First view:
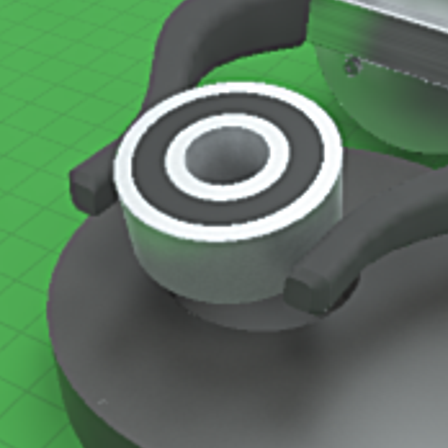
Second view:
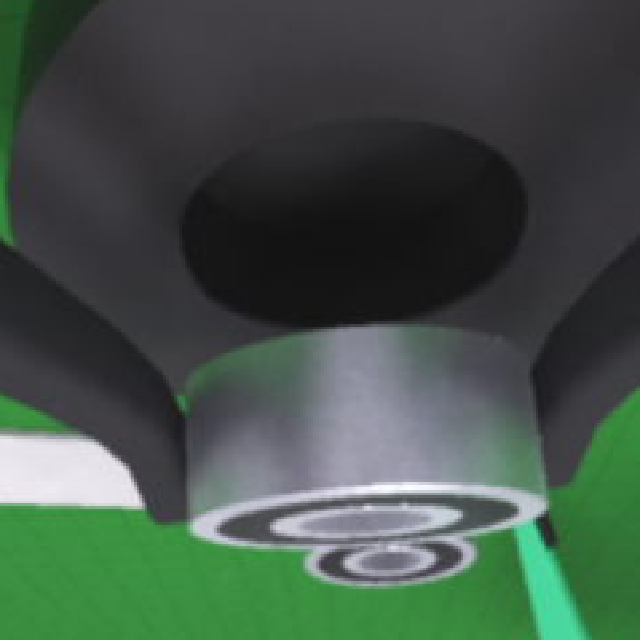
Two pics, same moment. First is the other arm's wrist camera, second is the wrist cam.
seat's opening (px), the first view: [260, 261]
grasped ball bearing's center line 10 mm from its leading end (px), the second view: [360, 463]
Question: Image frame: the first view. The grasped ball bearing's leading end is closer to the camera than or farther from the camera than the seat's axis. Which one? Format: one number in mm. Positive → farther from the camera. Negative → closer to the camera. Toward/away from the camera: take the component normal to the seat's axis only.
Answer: -6.7
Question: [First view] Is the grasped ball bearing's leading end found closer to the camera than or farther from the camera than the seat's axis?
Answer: closer
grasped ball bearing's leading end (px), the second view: [353, 385]
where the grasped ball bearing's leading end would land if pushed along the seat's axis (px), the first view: [236, 281]
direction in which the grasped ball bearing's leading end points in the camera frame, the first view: [0.10, 0.58, 0.81]
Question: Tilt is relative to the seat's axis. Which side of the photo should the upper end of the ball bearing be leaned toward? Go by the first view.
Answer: The right.
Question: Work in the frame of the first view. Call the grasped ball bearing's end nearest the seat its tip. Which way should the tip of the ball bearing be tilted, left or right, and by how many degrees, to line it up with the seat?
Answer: Left, 5 degrees
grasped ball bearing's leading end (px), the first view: [236, 220]
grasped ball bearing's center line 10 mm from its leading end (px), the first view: [230, 184]
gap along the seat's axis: 15.7 mm
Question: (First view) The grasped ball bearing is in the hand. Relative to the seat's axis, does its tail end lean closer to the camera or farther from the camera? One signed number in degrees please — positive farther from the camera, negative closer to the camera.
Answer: -9
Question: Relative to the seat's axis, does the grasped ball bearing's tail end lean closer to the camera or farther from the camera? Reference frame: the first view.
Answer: closer
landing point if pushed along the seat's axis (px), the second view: [344, 280]
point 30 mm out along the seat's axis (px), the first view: [262, 139]
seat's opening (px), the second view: [351, 241]
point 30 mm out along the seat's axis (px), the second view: [372, 463]
